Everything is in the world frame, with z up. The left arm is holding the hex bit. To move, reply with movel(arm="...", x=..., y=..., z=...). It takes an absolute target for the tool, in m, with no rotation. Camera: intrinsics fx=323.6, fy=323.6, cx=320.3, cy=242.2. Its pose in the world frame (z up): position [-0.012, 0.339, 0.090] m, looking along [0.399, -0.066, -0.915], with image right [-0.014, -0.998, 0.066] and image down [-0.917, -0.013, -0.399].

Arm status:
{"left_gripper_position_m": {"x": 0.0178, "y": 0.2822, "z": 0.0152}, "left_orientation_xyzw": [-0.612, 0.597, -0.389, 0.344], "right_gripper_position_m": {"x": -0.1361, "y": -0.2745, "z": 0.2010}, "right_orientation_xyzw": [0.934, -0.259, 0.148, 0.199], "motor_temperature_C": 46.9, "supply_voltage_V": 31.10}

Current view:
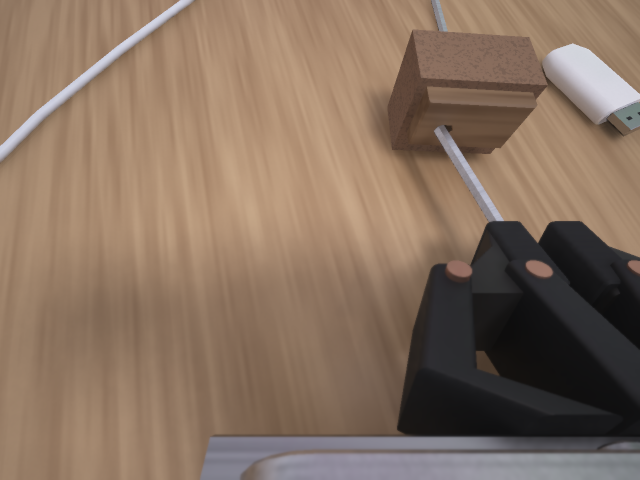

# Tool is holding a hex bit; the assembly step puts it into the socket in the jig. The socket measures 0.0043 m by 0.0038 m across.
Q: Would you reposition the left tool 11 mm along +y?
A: movel(arm="left", x=0.0178, y=0.2932, z=0.0152)
